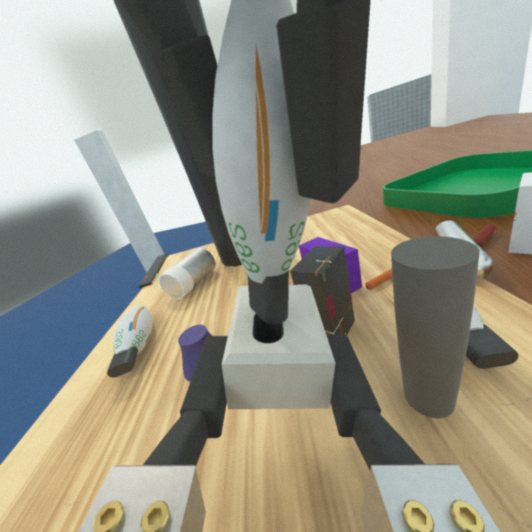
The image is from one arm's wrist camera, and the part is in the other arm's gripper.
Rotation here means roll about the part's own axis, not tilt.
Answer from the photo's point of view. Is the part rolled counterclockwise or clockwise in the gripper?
Clockwise
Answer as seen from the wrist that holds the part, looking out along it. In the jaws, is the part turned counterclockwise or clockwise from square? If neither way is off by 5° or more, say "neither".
Clockwise
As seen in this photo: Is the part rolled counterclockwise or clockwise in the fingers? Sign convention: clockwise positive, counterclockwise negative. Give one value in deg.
17
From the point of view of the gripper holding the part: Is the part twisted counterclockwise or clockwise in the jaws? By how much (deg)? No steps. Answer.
Clockwise, 17°
